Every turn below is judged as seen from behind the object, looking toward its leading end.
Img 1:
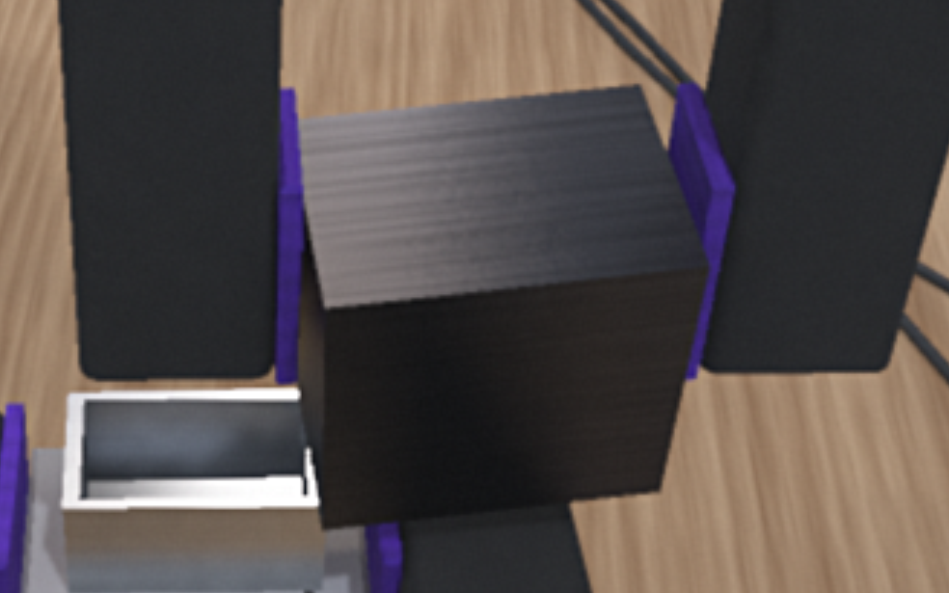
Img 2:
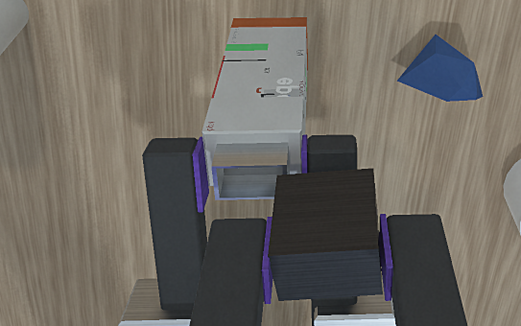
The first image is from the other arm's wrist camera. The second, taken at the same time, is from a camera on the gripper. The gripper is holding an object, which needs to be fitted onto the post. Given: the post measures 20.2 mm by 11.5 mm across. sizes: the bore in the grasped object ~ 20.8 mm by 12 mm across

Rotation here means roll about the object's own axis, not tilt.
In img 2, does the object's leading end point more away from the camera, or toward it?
Away

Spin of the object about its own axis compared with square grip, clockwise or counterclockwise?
Counterclockwise
